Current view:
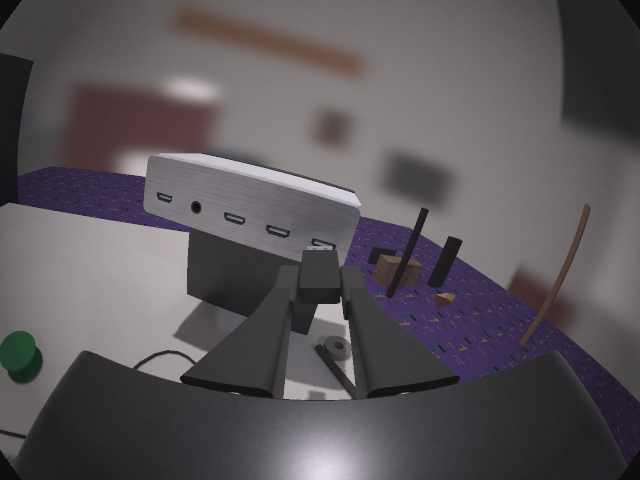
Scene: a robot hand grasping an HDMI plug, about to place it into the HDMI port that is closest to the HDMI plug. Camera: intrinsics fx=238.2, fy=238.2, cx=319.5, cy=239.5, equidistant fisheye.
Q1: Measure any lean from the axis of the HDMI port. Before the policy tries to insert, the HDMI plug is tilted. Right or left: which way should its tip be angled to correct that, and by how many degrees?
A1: Right, 5 degrees
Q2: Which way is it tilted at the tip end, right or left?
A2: left
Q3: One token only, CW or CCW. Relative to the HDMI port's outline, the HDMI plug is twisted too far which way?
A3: CCW
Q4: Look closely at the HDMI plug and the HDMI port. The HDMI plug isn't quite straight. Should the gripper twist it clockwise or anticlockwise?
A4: clockwise
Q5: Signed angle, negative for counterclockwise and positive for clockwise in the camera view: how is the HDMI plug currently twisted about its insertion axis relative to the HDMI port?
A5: -16°
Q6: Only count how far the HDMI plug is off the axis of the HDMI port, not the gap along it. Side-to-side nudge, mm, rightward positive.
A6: 1.5 mm
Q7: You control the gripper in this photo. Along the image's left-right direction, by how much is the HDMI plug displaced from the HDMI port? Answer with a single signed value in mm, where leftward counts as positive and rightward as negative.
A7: +1.5 mm
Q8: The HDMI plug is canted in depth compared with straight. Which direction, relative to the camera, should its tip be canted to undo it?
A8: Away from the camera
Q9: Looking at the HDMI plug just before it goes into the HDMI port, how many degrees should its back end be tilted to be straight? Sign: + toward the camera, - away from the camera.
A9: +6°
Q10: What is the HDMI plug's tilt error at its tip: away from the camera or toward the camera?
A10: The tip is off by 6° toward the camera.
